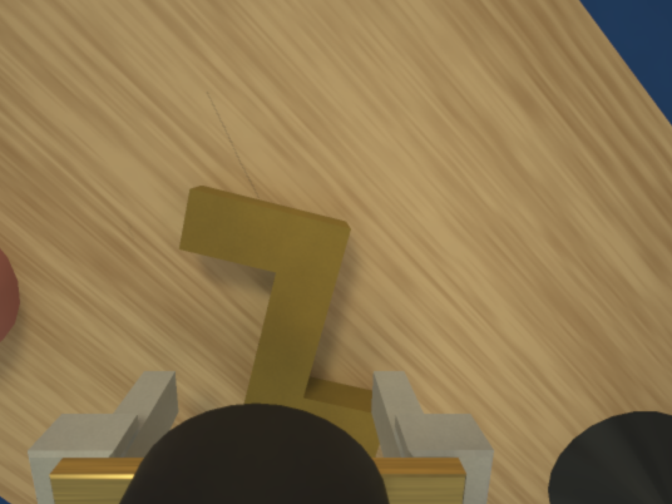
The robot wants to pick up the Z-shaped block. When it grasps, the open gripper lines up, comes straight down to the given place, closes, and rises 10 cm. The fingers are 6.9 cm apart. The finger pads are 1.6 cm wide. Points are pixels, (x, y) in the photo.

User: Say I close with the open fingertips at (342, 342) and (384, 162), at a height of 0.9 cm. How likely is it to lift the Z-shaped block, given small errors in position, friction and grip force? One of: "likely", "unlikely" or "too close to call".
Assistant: unlikely
